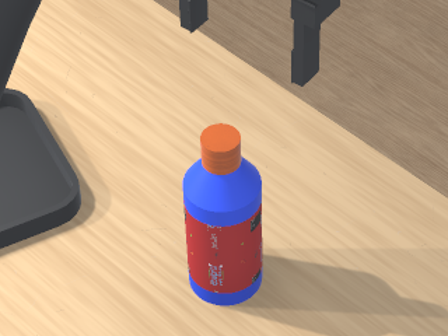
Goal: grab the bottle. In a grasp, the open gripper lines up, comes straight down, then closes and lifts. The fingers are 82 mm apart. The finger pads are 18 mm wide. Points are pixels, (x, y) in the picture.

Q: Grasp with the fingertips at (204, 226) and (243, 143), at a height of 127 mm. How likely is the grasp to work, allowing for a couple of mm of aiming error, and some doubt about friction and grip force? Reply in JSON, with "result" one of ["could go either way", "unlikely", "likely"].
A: {"result": "could go either way"}
